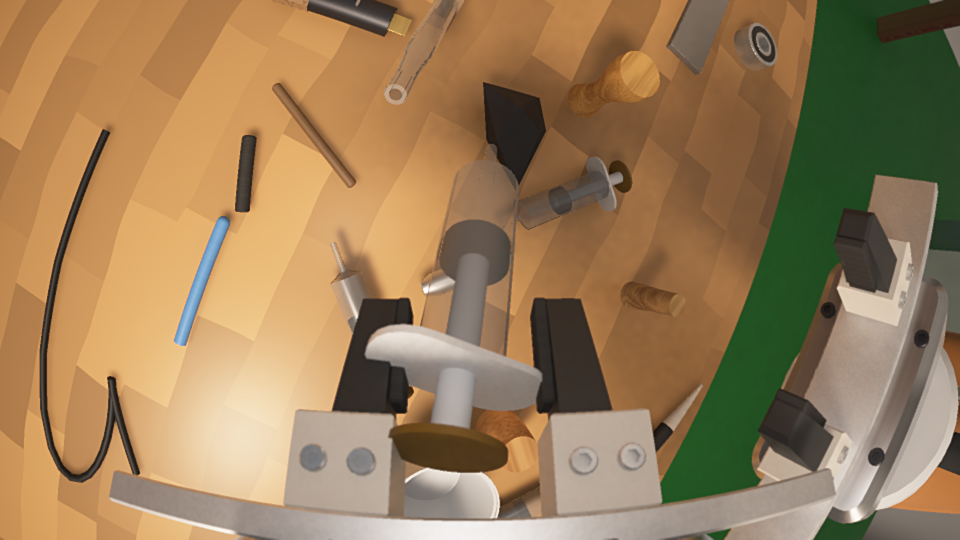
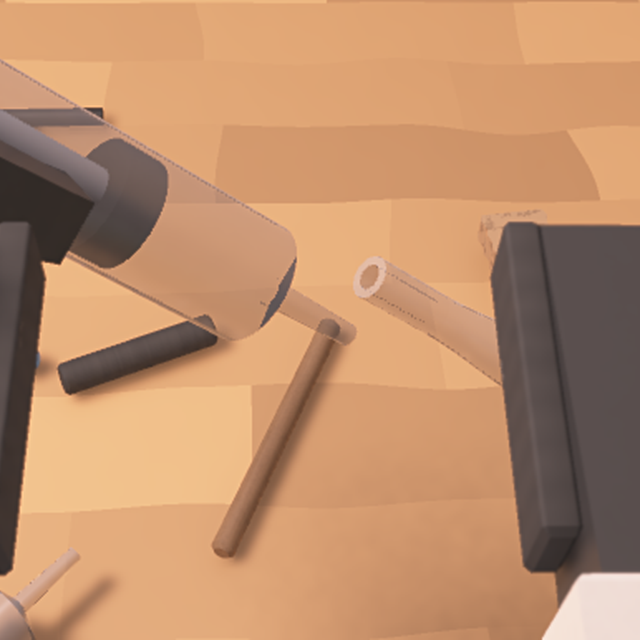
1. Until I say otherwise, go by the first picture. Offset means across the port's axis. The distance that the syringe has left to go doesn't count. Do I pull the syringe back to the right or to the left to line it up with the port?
left
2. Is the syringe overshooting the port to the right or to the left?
right
